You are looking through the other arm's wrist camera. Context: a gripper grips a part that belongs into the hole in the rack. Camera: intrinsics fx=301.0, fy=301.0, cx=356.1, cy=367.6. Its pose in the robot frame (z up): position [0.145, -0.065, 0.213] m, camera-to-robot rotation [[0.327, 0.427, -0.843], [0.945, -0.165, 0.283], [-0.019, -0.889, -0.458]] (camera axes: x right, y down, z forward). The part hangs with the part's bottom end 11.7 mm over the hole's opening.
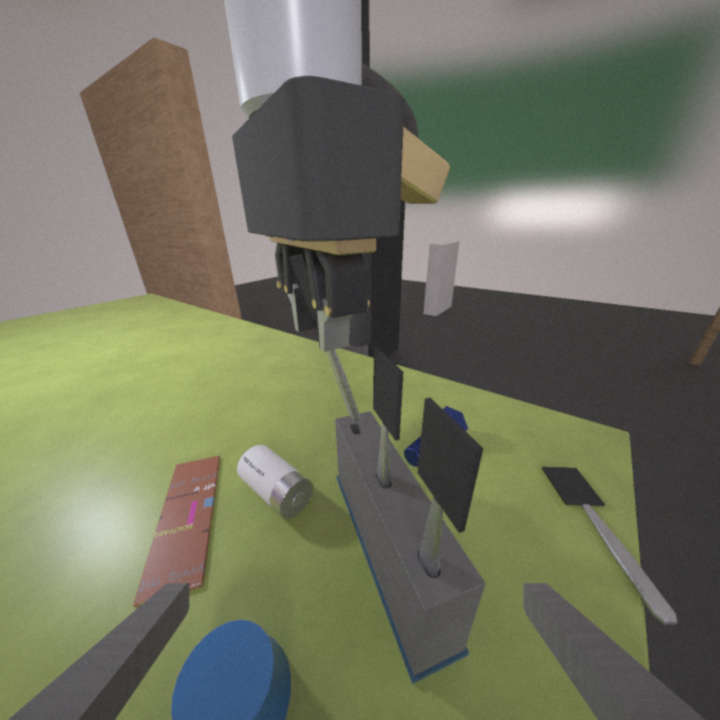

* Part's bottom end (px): [356, 419]
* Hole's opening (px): [355, 428]
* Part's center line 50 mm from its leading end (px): [334, 359]
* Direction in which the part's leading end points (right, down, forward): [0.29, 0.86, 0.43]
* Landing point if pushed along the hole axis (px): [356, 431]
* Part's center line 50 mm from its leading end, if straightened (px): [354, 357]
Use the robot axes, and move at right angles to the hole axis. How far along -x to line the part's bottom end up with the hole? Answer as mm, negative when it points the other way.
+3.5
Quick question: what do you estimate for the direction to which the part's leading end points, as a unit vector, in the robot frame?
[0.10, 0.25, -0.96]
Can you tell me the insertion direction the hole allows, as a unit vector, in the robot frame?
[0.00, 0.00, -1.00]
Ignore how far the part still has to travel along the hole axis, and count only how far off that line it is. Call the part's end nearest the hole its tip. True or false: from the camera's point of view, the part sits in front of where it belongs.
True
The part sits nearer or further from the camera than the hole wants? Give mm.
Nearer, 3.6 mm.
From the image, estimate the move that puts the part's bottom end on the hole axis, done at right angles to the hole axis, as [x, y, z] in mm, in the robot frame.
[-3.5, 0.7, 0.0]
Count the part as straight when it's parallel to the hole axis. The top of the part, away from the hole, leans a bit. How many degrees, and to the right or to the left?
16° to the left
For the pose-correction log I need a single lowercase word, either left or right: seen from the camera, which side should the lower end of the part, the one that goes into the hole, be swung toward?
left
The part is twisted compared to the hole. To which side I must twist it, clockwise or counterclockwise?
Clockwise
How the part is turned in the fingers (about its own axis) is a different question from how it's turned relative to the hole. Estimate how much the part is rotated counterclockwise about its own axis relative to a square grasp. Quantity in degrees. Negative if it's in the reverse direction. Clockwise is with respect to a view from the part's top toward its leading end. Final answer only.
-2
